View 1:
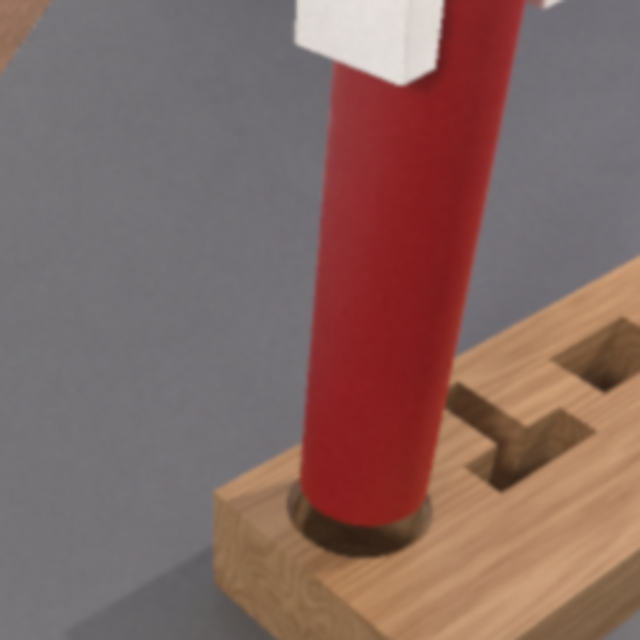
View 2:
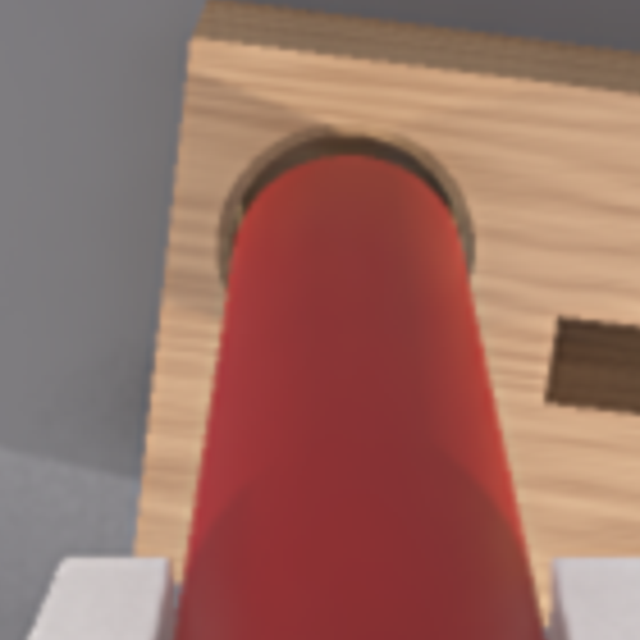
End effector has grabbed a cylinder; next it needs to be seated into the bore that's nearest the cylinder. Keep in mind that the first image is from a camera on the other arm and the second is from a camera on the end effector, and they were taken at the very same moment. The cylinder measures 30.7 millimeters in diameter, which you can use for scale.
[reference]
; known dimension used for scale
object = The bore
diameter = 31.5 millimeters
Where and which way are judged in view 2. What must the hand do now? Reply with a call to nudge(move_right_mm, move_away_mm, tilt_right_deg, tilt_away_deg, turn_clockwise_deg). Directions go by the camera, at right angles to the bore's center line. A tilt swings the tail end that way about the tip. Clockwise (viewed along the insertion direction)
nudge(-0.3, 0.0, 0, -1, 0)
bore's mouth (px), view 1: [359, 506]
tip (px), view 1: [362, 486]
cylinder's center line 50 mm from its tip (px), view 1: [388, 303]
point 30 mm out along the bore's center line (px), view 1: [371, 406]
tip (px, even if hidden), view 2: [347, 262]
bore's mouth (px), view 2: [345, 249]
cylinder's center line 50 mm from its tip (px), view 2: [351, 404]
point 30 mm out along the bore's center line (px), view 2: [345, 320]
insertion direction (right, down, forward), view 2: [0.00, -0.24, 0.97]
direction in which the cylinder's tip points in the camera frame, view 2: [-0.01, -0.26, 0.97]
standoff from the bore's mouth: 6.2 mm
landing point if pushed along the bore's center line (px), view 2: [347, 249]
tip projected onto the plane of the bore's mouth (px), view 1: [360, 505]
